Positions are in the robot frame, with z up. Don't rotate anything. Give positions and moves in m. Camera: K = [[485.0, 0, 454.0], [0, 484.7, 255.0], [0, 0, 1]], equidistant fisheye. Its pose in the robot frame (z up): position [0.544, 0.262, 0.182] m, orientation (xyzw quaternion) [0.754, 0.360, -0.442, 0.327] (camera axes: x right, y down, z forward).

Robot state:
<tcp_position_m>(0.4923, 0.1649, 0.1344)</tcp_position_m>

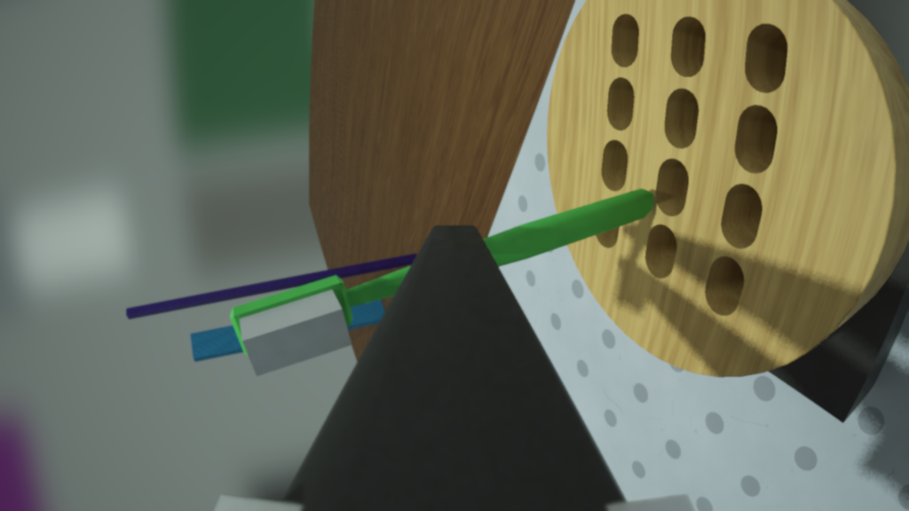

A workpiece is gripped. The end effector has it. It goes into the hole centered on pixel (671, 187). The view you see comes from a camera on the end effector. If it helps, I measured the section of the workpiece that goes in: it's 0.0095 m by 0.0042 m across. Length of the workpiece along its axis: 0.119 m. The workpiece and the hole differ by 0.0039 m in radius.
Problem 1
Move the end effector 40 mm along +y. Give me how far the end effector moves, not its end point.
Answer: (0.0000, 0.0400, 0.0000)
